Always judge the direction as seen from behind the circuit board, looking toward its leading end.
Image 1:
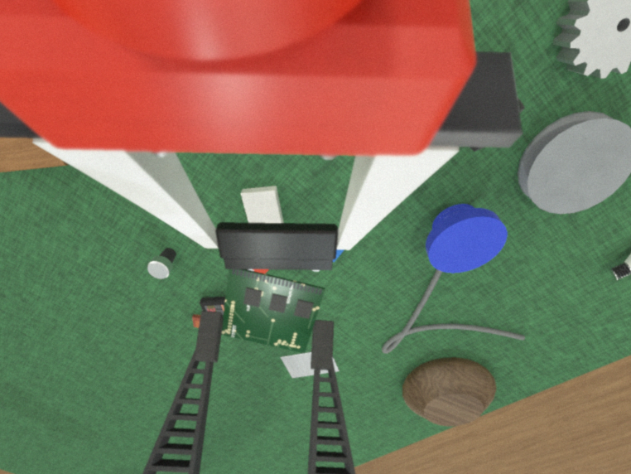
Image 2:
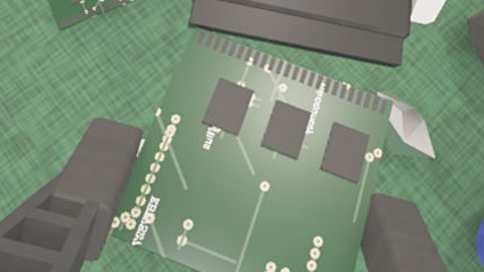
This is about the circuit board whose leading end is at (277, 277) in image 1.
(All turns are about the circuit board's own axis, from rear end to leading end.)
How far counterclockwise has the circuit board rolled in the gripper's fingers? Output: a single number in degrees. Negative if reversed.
5

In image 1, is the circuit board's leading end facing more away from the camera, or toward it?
Toward

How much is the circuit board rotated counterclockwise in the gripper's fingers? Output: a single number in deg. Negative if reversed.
5
